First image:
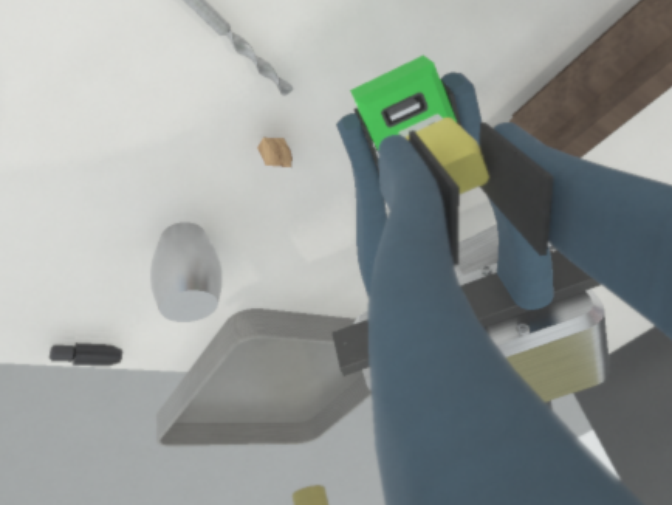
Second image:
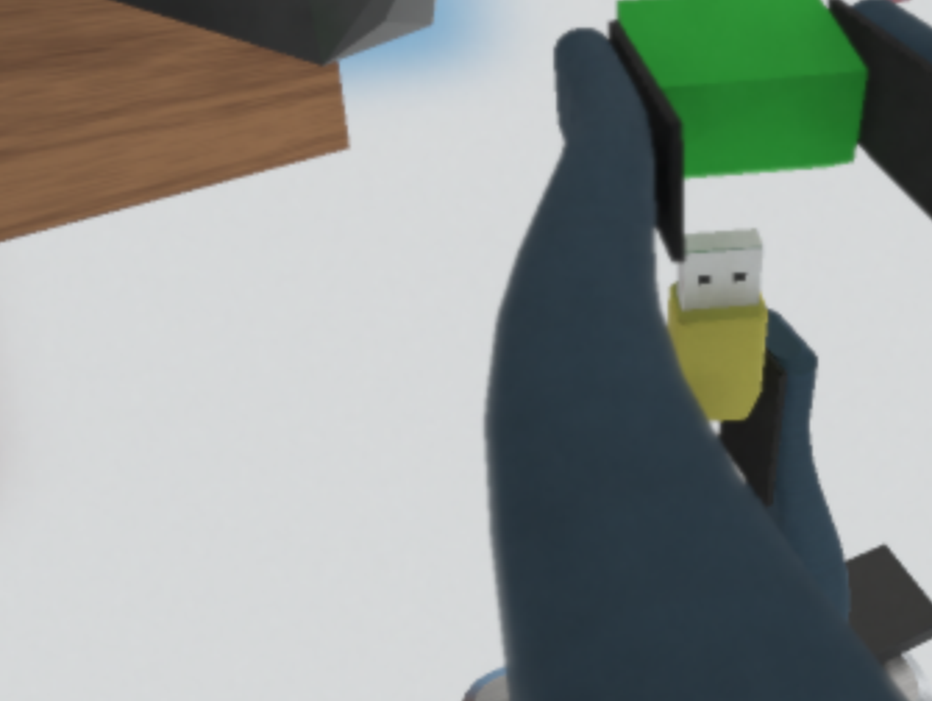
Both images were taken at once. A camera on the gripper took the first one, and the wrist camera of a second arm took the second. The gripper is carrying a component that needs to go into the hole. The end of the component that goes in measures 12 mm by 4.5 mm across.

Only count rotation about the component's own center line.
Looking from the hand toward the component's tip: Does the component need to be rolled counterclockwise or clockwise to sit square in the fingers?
Clockwise

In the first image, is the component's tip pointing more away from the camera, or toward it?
Away
